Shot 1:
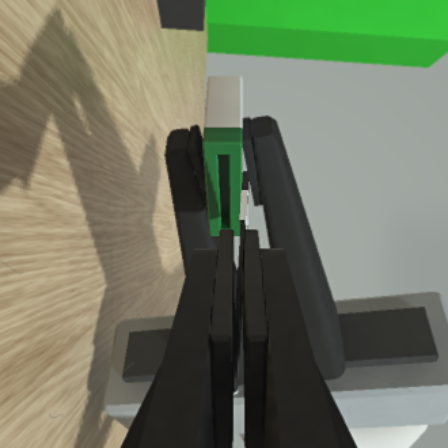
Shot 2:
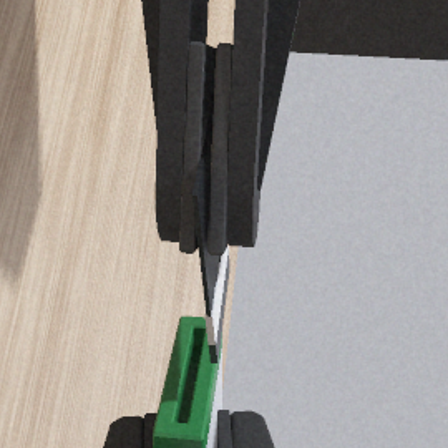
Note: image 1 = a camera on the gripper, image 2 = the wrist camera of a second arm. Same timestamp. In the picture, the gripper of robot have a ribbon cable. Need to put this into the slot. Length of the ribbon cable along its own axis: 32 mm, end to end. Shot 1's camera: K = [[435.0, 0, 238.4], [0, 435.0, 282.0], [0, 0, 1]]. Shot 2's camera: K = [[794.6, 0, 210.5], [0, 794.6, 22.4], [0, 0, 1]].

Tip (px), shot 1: (245, 205)
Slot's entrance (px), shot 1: (224, 195)
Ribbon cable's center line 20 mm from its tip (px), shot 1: (239, 302)
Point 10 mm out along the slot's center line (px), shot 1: (223, 231)
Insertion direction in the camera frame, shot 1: [0.00, -0.81, 0.59]
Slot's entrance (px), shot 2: (190, 370)
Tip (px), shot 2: (220, 311)
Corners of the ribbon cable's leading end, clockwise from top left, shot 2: (223, 266), (230, 266), (217, 363), (210, 363)
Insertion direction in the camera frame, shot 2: [0.00, 0.94, 0.33]
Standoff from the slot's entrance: 8 mm
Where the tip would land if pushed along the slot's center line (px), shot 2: (221, 351)
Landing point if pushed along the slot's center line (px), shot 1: (245, 178)

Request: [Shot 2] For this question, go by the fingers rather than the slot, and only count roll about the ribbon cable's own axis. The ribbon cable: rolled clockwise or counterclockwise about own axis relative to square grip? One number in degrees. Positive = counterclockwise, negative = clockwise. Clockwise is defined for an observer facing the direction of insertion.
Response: 0

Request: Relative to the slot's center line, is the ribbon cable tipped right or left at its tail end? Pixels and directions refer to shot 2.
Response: Left

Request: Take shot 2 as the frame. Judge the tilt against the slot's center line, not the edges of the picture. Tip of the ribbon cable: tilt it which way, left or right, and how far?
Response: 4° to the left

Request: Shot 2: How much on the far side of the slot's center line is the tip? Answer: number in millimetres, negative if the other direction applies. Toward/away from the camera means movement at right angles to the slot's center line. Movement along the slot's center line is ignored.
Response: +4

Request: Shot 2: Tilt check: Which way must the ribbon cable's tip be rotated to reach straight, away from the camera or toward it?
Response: The tip must be rotated 9° toward the camera.

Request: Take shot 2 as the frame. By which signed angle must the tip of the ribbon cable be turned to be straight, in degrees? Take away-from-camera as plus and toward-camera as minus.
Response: -9°

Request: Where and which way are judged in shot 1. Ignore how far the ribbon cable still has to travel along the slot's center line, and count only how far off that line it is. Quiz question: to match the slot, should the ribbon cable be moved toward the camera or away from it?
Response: Away from it

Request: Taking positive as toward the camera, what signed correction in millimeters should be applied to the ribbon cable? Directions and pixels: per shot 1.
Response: -5 mm
